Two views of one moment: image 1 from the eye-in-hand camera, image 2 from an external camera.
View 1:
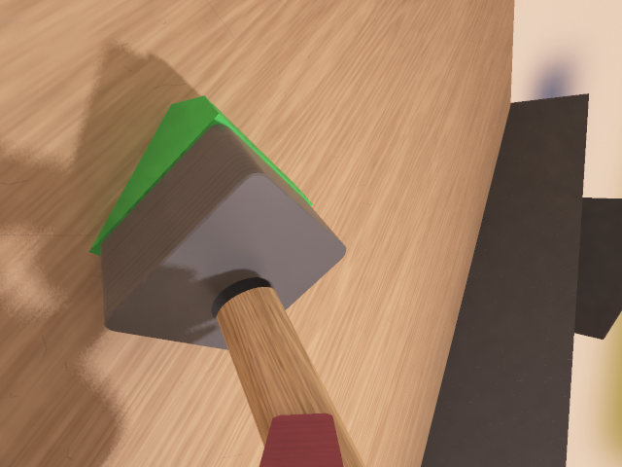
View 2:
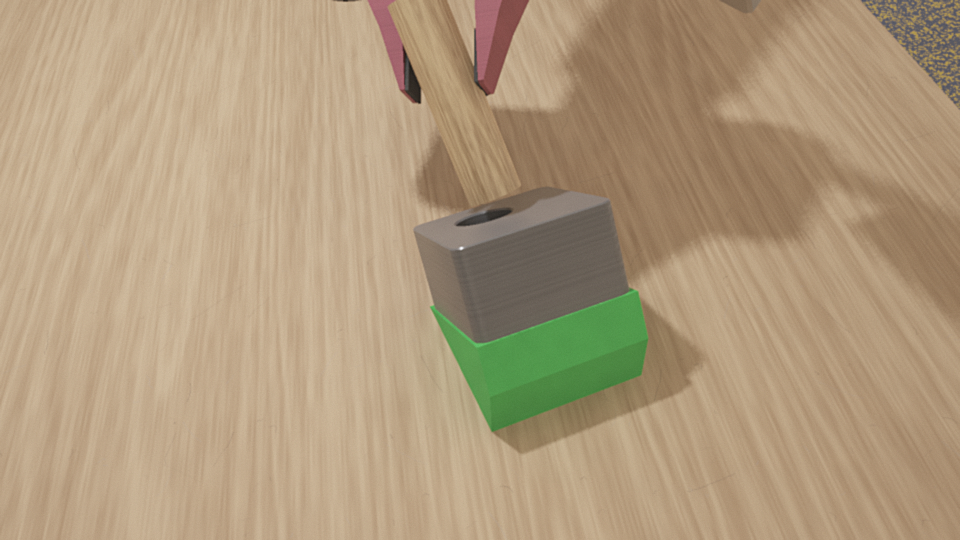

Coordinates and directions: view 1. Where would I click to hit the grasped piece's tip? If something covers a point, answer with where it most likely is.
[247, 306]
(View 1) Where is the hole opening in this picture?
[244, 301]
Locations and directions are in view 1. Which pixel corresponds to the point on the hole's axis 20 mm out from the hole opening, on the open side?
[261, 339]
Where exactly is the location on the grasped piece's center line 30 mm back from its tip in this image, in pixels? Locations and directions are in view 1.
[279, 378]
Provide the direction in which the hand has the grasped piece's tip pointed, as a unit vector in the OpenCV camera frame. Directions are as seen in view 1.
[-0.47, -0.71, 0.53]
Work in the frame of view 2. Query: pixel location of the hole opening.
[483, 216]
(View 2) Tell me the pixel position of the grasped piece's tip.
[495, 195]
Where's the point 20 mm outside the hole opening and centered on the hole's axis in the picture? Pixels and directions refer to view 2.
[472, 174]
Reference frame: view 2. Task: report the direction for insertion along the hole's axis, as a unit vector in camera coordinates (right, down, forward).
[0.25, 0.94, 0.24]
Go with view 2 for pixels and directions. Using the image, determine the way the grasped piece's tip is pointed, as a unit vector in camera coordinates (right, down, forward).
[0.38, 0.90, 0.20]
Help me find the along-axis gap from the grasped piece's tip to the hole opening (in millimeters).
8.6 mm
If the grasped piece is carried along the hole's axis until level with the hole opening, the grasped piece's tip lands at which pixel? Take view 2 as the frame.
[500, 213]
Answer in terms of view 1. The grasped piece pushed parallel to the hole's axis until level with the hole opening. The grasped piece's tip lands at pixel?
[240, 290]
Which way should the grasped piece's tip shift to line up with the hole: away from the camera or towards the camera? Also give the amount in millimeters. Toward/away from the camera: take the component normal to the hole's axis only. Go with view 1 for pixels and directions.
away, 7.9 mm
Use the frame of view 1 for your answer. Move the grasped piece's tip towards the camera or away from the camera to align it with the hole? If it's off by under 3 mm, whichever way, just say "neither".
away
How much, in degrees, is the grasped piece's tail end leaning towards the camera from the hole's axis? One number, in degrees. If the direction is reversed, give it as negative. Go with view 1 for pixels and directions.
-8
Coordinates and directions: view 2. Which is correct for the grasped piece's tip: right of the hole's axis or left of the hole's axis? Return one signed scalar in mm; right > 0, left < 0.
7.6
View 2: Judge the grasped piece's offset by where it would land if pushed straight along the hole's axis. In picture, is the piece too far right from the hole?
Yes
